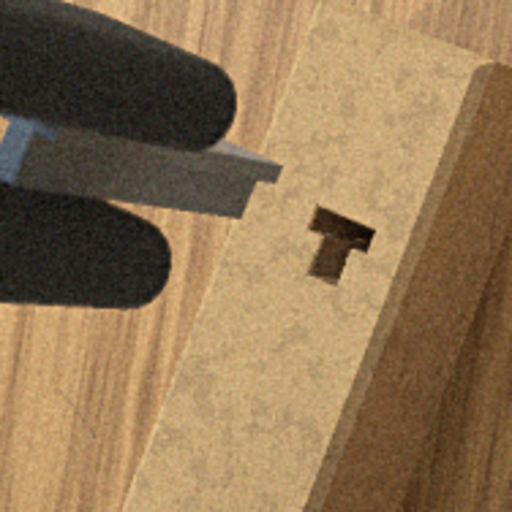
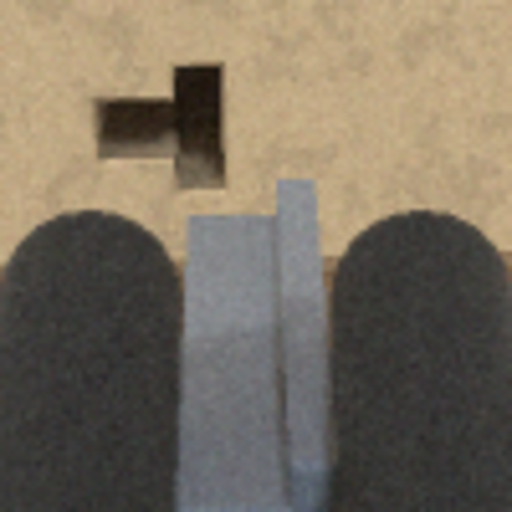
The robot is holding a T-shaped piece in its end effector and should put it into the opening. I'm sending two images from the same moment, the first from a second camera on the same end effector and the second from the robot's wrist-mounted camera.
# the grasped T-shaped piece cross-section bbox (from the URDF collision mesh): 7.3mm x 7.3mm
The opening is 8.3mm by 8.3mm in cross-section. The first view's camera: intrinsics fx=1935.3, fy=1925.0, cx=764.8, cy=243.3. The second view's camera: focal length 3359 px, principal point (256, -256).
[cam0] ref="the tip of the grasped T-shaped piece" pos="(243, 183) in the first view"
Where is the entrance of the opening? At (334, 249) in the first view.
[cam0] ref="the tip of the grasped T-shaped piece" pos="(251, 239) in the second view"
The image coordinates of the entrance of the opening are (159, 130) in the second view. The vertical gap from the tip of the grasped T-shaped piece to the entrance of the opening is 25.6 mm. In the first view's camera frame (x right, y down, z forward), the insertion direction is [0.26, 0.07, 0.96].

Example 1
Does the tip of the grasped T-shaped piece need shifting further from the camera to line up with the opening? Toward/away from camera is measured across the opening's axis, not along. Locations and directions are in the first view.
yes

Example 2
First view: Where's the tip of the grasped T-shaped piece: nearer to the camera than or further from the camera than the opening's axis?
nearer

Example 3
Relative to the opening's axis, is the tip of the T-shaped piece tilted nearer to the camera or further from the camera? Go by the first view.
further

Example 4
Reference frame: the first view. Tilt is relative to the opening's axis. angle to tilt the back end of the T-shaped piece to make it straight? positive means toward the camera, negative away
-2°

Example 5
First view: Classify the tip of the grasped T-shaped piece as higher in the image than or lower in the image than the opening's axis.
higher

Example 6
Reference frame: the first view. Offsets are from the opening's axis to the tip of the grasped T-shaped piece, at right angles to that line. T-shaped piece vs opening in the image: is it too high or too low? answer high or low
high
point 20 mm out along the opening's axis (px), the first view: (250, 238)
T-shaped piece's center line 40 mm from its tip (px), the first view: (28, 144)
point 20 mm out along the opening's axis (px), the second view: (149, 215)
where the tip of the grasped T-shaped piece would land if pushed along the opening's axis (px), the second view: (251, 127)
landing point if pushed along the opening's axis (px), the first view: (351, 204)
